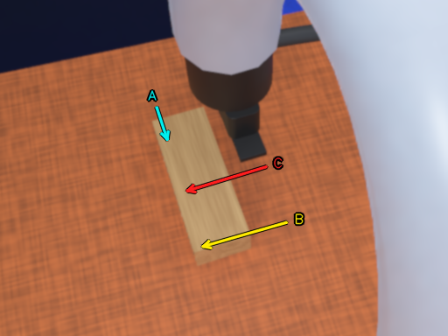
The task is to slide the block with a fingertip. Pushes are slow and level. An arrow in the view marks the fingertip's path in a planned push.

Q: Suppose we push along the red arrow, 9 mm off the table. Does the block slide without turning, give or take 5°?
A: Yes.

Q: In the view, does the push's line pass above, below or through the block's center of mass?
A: Through it
